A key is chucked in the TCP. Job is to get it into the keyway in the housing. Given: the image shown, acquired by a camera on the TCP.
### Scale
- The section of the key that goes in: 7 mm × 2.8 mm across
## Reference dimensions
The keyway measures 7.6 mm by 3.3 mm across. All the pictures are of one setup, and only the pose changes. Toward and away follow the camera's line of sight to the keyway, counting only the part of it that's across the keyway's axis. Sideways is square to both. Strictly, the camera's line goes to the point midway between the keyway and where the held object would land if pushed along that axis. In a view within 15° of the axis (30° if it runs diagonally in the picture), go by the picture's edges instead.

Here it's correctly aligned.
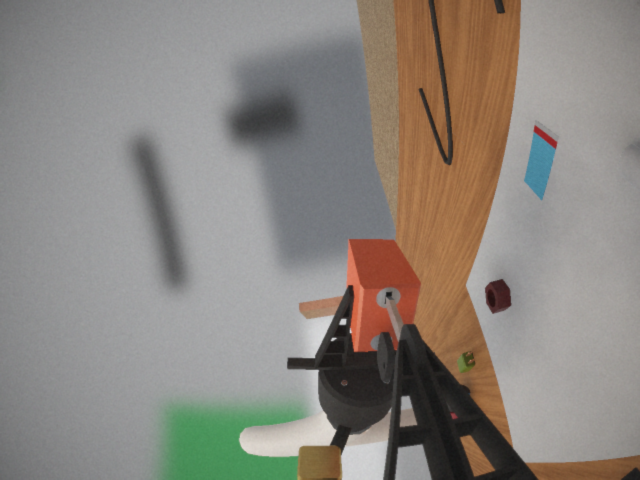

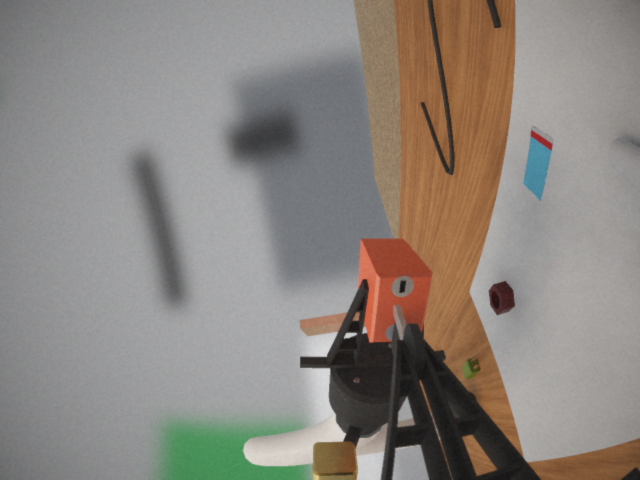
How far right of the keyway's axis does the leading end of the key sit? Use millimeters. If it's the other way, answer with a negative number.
-8
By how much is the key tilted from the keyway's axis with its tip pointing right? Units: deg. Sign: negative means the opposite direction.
3
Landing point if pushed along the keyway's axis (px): (392, 297)

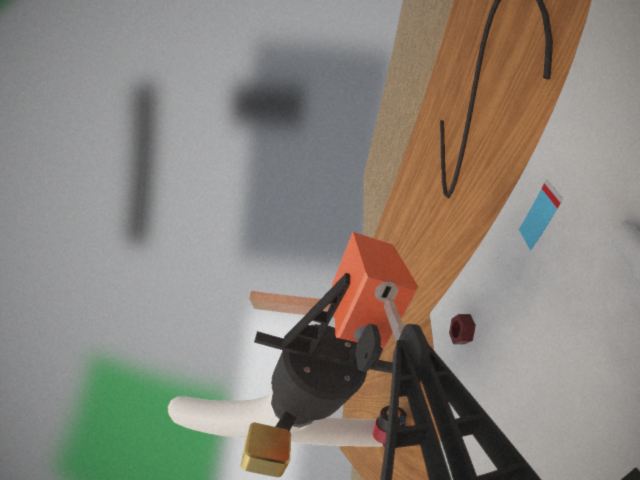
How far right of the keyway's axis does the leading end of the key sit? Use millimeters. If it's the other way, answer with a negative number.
-1
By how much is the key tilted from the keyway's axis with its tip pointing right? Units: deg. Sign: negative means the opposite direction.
-1
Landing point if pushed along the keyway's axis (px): (384, 291)

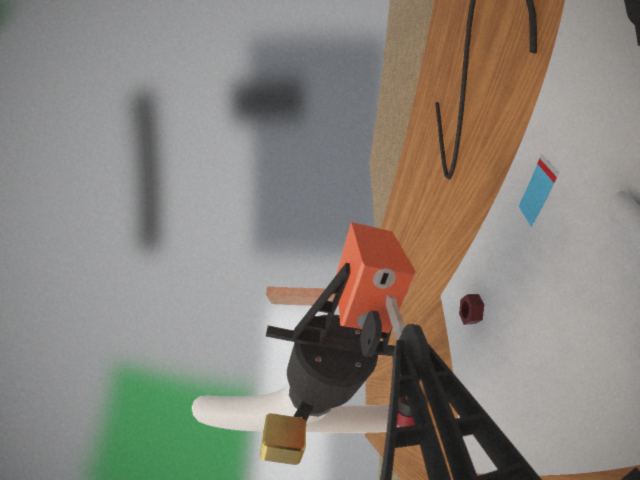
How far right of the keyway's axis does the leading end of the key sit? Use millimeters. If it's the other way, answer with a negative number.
-1
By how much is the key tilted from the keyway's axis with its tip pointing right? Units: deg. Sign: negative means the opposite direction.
0
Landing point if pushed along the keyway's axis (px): (383, 280)

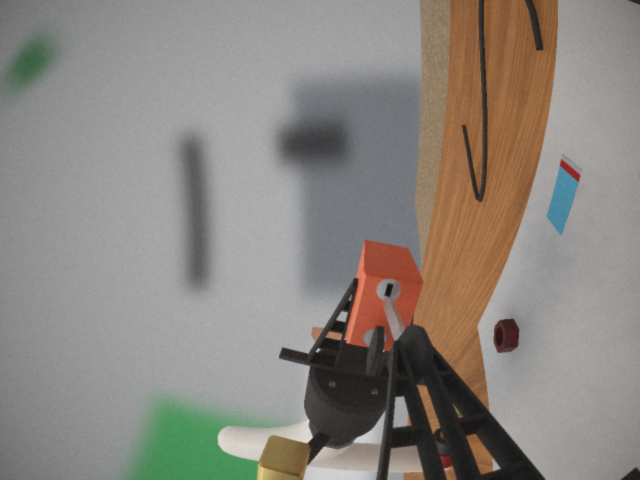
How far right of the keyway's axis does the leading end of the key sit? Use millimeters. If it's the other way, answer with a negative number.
-1
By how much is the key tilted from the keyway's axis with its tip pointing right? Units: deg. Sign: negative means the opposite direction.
-7
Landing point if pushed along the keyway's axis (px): (387, 296)

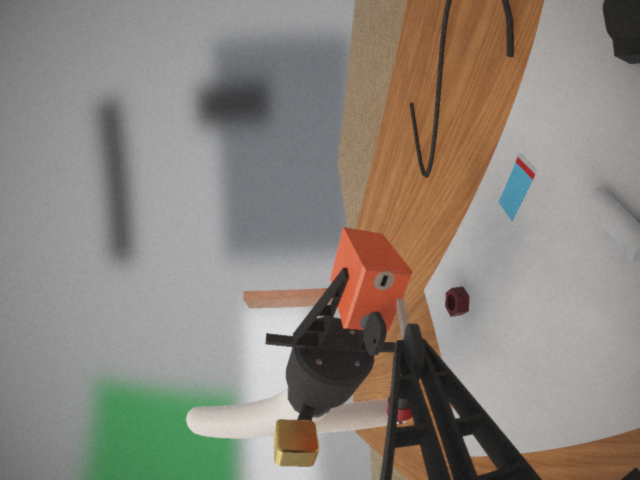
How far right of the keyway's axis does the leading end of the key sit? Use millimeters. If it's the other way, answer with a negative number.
2
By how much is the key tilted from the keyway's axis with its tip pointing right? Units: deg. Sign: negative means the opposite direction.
10
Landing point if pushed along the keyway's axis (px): (385, 277)

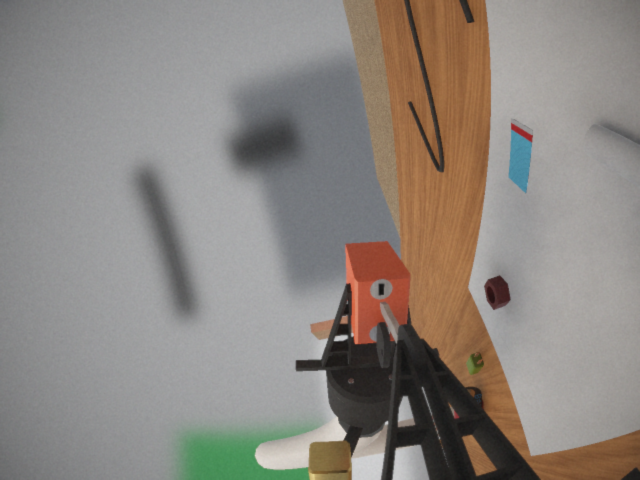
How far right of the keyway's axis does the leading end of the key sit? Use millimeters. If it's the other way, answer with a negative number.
-2
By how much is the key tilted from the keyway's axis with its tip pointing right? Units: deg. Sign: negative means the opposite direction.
-4
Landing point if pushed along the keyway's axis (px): (377, 290)
